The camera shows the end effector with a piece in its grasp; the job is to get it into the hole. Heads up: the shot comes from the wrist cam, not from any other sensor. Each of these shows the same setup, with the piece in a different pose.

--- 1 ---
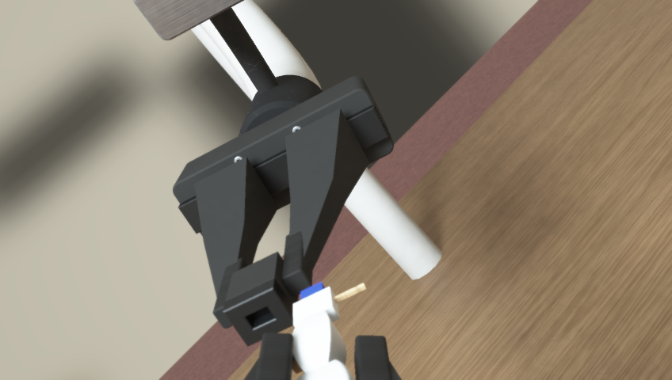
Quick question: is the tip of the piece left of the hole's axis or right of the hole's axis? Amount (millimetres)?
16 mm right
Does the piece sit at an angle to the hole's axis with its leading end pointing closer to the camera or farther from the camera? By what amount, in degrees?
2° closer
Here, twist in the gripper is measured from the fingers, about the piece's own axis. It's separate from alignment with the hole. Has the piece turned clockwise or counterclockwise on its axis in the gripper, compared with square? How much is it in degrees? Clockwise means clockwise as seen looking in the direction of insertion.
30° counterclockwise
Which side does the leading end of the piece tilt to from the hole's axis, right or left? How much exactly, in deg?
3° left

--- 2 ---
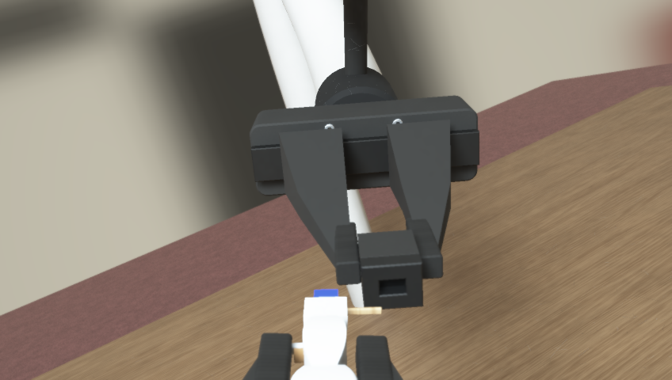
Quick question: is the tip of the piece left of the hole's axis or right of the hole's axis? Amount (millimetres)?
20 mm left
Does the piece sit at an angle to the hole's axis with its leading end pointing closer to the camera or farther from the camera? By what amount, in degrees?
1° closer
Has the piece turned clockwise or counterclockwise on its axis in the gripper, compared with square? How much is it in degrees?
4° counterclockwise
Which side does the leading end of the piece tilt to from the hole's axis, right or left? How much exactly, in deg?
1° right

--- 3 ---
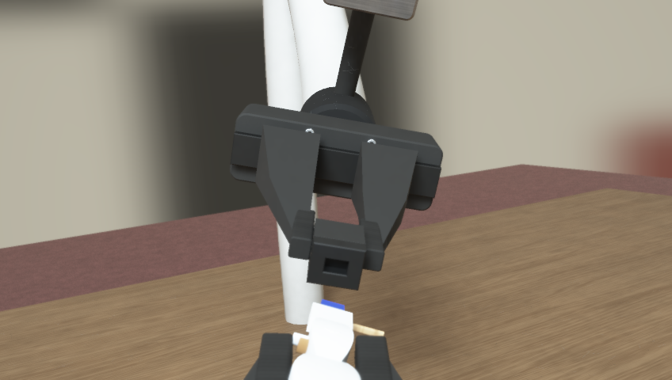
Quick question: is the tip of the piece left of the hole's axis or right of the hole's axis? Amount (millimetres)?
1 mm left
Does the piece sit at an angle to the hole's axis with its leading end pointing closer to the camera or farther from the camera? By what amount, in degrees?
6° farther
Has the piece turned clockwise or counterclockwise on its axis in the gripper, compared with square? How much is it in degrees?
14° clockwise
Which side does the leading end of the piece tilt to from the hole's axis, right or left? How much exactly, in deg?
2° right

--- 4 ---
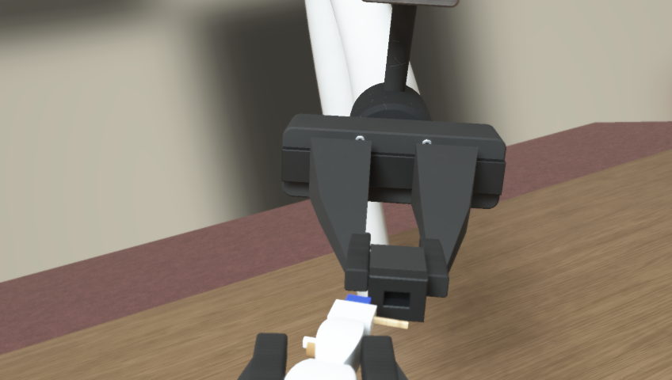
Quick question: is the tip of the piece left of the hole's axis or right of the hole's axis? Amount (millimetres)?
11 mm left
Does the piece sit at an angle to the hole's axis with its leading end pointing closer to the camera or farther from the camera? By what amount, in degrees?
2° farther
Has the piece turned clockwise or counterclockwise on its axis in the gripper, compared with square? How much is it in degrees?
0°
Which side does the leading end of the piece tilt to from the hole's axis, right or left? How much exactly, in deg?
10° right

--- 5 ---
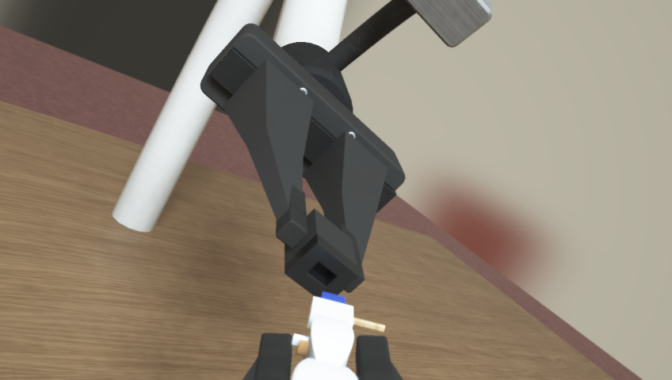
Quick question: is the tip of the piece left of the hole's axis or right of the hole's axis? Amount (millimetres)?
2 mm right
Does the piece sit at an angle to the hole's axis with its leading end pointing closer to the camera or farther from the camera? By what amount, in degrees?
7° farther
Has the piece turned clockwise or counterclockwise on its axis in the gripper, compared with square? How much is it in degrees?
13° clockwise
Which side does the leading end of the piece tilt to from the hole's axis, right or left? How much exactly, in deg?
6° right

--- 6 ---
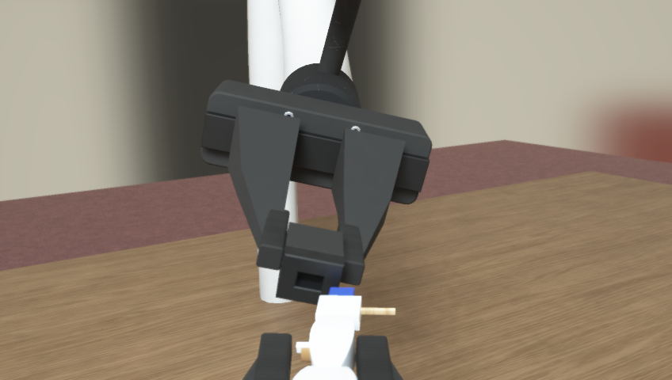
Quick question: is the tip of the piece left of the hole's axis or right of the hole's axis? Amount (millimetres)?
10 mm right
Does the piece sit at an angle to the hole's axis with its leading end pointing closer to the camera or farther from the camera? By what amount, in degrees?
3° closer
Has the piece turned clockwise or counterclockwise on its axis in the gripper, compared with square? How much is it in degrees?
6° counterclockwise
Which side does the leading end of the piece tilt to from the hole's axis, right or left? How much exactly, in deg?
7° right

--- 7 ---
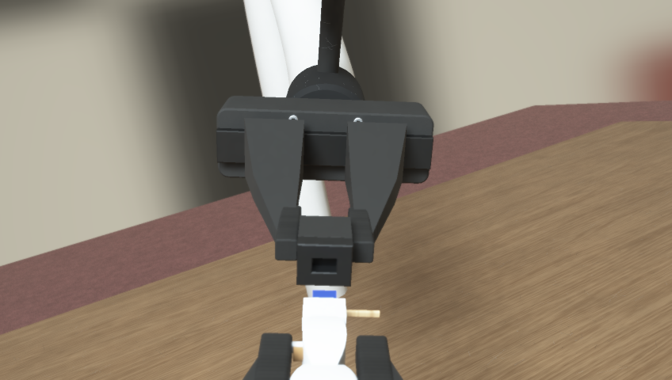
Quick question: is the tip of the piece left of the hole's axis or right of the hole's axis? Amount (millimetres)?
0 mm
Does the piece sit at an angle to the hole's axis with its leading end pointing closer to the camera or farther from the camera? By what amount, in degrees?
0°
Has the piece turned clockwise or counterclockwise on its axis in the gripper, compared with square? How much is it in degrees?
0°
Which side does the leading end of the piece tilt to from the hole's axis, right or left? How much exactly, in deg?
0°

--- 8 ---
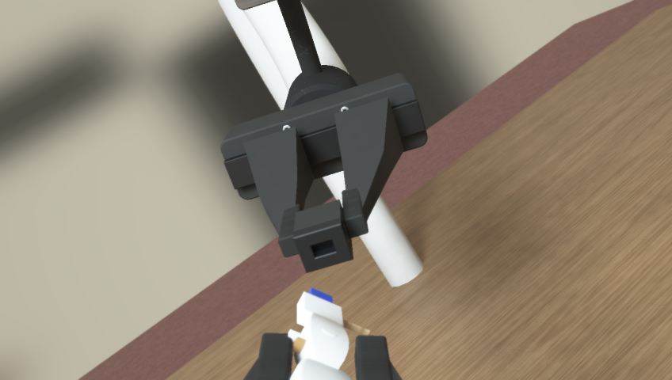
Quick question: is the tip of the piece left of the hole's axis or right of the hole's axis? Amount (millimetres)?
1 mm left
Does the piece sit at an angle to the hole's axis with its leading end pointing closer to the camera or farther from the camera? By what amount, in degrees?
1° farther
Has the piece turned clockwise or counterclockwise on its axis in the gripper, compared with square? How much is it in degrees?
25° clockwise
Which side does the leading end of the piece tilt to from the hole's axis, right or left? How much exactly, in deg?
2° left
